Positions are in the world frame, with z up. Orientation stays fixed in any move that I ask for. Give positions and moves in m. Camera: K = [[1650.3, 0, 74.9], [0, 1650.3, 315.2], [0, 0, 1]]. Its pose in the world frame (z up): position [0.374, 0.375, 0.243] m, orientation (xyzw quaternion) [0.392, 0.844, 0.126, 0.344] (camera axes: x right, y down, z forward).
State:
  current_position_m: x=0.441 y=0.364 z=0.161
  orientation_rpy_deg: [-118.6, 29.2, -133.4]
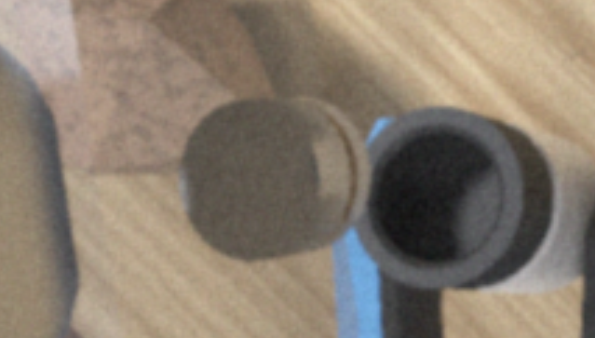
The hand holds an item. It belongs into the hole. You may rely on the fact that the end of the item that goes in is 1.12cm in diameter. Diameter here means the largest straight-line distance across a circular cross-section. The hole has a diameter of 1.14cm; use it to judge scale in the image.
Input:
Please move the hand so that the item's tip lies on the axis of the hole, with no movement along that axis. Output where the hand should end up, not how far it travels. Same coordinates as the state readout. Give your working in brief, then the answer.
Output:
Now at x=0.441 y=0.364 z=0.161
Move by x=0.001 y=-0.001 z=0.000
x: 0.441 + 0.001 = 0.442
y: 0.364 - 0.001 = 0.363
z: 0.161 + 0.000 = 0.161
Answer: x=0.442 y=0.363 z=0.161

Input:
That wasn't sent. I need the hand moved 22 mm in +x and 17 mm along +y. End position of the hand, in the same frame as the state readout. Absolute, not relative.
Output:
x=0.463 y=0.381 z=0.161
